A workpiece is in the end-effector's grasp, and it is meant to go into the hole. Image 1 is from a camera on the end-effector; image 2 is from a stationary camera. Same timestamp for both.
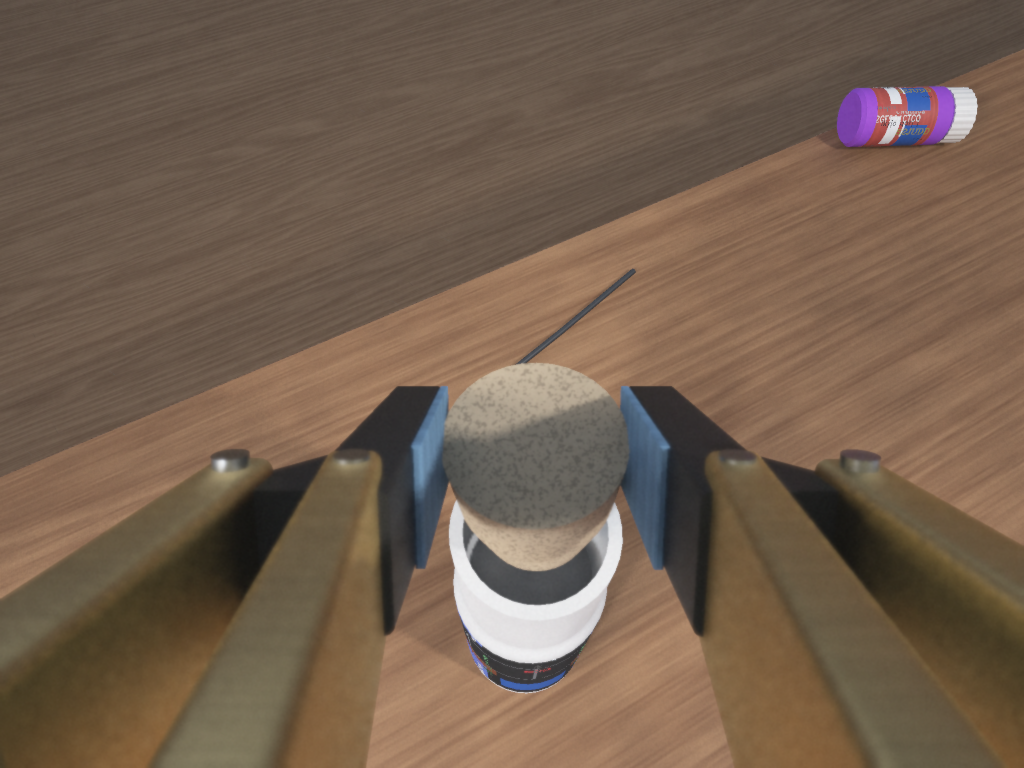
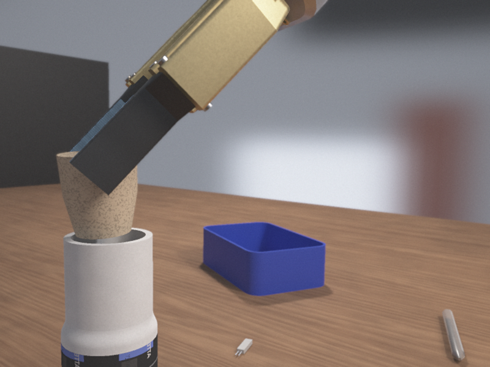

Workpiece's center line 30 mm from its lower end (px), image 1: (535, 457)
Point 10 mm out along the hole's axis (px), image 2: (108, 214)
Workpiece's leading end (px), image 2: (103, 231)
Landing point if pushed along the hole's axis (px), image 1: (535, 520)
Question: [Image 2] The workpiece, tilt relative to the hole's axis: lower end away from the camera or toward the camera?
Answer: Away
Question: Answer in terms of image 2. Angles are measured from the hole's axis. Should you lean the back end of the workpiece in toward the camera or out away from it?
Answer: away
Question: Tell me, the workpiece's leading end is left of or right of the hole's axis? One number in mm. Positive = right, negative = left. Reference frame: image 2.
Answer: -2
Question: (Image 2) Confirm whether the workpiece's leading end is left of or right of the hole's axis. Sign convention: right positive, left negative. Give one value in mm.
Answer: -2
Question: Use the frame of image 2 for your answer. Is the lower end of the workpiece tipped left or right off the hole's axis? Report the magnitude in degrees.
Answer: Right, 3.3 degrees
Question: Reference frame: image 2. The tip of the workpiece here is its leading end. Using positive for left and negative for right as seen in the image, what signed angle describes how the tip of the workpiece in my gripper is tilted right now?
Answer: -3.3°
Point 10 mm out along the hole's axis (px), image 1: (537, 516)
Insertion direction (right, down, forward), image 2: [-0.02, 0.99, 0.10]
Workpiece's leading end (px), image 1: (536, 517)
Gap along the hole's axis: 2 mm
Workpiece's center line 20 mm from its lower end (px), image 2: (100, 189)
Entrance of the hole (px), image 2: (109, 235)
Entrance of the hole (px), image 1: (535, 530)
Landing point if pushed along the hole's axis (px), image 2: (103, 235)
